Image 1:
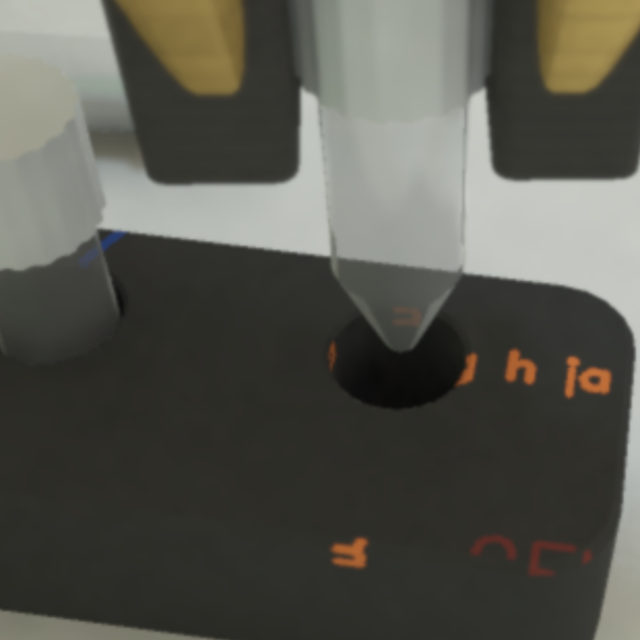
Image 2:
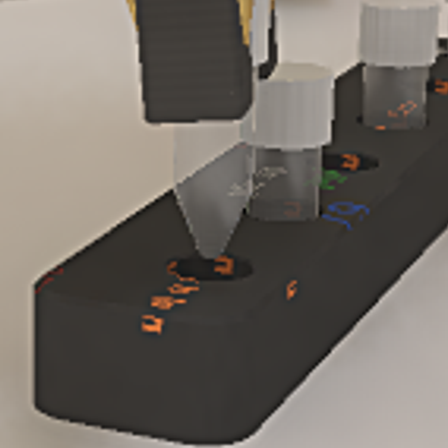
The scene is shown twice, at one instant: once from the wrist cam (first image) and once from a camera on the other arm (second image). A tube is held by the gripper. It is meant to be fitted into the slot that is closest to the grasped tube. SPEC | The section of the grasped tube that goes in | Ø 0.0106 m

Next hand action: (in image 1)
It's lined up and straight, so slide it straight in.
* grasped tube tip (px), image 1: [400, 339]
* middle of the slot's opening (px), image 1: [397, 353]
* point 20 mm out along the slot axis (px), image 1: [391, 169]
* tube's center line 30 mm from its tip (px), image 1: [392, 29]
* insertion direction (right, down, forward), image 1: [-0.04, 0.61, 0.79]
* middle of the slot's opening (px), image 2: [210, 266]
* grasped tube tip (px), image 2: [210, 255]
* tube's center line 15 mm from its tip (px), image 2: [213, 150]
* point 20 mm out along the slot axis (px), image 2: [215, 125]
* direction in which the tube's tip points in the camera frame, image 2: [0.03, 0.95, 0.32]
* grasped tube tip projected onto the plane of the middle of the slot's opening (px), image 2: [210, 267]
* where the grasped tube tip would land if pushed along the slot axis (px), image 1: [401, 353]
